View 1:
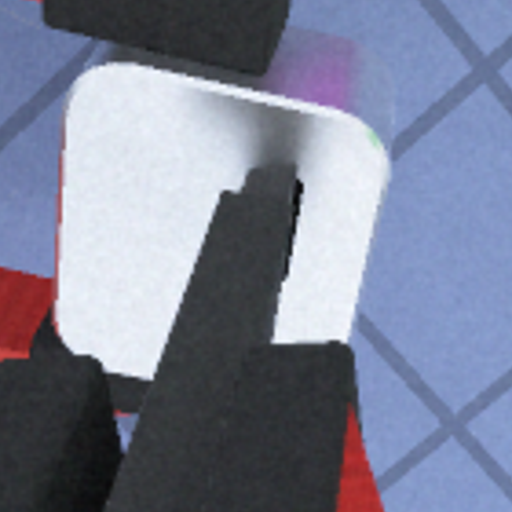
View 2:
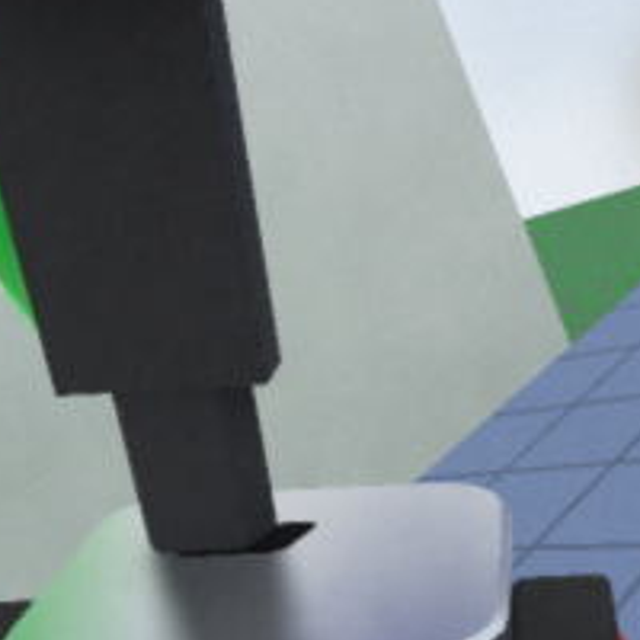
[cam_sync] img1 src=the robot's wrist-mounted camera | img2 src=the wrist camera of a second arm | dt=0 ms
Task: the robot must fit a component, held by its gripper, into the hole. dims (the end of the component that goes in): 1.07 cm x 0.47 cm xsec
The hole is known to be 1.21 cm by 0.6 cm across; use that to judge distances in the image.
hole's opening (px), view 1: (265, 226)
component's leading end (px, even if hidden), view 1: (267, 206)
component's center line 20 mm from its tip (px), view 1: (235, 315)
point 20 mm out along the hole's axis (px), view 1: (237, 337)
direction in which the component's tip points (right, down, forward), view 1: [0.03, -0.61, 0.79]
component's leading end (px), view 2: (207, 539)
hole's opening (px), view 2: (237, 539)
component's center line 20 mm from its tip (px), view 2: (149, 277)
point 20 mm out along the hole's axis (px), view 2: (185, 276)
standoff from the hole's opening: 0.2 mm
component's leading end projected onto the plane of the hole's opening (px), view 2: (207, 541)
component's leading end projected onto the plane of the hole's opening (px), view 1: (267, 205)
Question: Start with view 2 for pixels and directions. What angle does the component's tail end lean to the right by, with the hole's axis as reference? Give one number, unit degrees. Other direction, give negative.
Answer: 0
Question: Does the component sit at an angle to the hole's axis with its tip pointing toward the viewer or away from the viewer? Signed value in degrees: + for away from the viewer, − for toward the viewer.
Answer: 1
